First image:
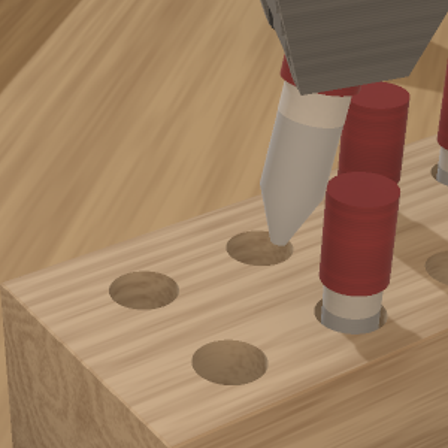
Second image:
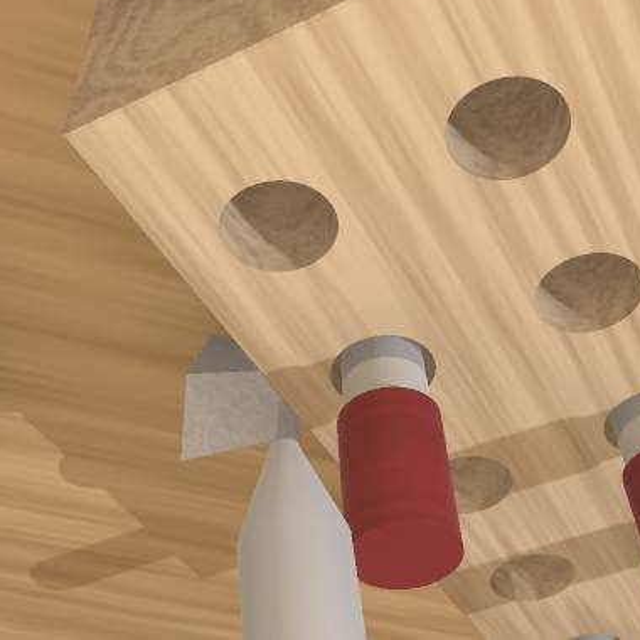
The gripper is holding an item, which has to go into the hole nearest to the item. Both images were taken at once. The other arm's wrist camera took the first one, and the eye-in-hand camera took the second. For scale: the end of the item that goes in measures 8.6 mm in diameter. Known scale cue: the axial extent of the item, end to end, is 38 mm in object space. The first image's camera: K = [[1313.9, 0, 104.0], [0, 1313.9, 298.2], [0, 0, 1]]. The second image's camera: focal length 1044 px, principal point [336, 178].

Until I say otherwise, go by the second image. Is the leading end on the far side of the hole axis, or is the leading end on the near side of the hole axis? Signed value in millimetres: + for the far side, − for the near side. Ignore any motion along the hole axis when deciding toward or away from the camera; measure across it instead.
+5.9

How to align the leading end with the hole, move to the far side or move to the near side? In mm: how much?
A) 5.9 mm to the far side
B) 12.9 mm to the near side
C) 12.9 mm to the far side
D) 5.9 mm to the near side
D

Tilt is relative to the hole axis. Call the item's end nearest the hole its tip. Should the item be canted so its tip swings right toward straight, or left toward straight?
Right

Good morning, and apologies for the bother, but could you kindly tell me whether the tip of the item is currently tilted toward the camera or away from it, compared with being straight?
Toward

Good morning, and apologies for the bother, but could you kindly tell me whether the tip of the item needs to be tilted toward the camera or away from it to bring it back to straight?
Away
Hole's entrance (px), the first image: [229, 362]
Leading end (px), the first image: [278, 242]
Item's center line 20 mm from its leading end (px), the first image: [314, 102]
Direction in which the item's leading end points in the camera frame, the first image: [-0.17, 0.87, 0.47]
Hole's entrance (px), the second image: [278, 227]
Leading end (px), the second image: [283, 444]
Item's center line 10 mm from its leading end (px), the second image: [297, 570]
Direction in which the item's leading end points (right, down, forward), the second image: [-0.13, -0.75, 0.65]
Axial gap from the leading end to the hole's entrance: 19.6 mm
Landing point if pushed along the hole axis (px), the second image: [280, 275]
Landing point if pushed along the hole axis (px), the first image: [271, 359]
